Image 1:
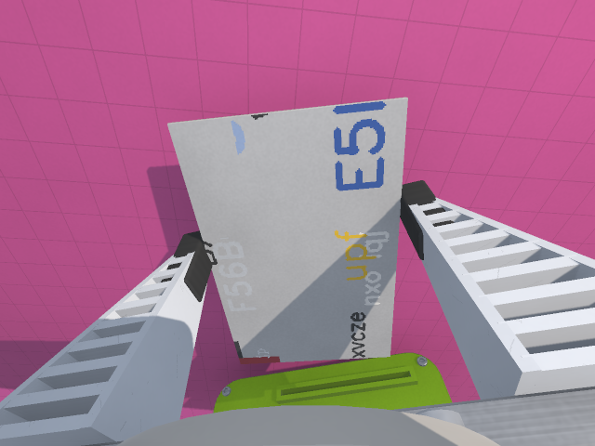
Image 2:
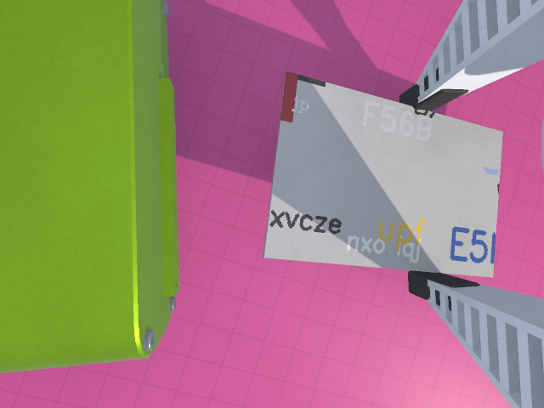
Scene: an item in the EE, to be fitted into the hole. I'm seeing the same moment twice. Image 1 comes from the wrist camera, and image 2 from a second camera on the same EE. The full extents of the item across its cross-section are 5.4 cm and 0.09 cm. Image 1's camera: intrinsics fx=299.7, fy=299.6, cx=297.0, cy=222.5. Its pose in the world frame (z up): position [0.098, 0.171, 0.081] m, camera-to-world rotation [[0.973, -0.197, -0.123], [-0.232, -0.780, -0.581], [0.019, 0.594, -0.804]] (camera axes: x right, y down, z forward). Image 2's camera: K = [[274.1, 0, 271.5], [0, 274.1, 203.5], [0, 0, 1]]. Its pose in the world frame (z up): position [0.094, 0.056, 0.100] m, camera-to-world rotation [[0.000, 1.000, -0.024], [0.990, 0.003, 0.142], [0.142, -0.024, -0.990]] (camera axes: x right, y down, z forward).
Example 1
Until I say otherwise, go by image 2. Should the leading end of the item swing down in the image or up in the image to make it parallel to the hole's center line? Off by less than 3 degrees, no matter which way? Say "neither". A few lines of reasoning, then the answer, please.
Leading end at (274, 162)
50 mm back along its center line: (417, 188)
If it were straight, that would be at (433, 161)
The difference has a component of 27.2 px down in the image
At about 3.12 px/mm, that's 27.2 / 3.12 = 8.7 mm
Its tail end leans asin(8.7 / 50) = 10° that way, so its leading end points up in the image
Answer: Down

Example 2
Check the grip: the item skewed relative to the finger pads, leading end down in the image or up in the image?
Up

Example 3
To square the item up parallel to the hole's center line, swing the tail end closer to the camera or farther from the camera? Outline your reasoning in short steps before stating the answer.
If it were straight, the item would be seen about 99° from end-on
It's seen about 105° from end-on
Its tail end leans 105 - 99 = 6° farther from the camera, so its leading end points closer to the camera
Answer: Closer

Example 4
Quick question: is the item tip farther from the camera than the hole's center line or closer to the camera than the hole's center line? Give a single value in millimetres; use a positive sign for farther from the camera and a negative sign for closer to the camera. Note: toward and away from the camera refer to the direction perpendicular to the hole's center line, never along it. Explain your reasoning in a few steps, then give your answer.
Image 2: leading end at (274, 162), hole at (174, 187)
Image 1: leading end at (314, 359), hole at (343, 383)
Let g be the gap along the axis, d the offset away from image 2's camera, and s the offset downward in image 2
s ≈ -6.7 mm
In image 2 it looks 27.2 mm out along the axis: 0.98 g + 0.2 d + 0.01 s = 27.2
In image 1 it looks 10.4 mm out along the axis: 0.43 g + 0.9 d - 0.09 s = 10.4
Solving: g = 28.4 mm, d = -2.7 mm
Answer: -2.7

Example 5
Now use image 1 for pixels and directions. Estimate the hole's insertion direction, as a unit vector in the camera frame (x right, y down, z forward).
[0.26, 0.77, 0.58]

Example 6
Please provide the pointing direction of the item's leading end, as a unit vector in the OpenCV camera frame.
[0.10, 0.87, 0.48]

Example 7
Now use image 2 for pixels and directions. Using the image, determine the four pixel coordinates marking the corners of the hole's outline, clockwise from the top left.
(171, 88), (173, 92), (177, 284), (176, 287)

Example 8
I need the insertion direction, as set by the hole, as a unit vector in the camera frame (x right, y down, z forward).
[-0.99, 0.03, -0.14]

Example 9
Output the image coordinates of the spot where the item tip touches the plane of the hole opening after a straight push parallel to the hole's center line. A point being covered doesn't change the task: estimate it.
(171, 163)

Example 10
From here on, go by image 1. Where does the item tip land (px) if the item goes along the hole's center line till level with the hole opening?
(329, 394)

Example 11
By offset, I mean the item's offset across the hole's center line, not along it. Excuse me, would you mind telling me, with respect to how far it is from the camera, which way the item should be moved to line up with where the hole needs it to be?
Farther from the camera

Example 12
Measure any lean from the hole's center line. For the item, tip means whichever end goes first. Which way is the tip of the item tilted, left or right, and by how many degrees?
Left, 11 degrees

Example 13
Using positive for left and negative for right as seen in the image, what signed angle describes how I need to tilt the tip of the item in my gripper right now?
-11°

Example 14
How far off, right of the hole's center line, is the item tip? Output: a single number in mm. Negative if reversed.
-7.1

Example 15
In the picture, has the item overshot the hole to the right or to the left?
It has overshot to the left.
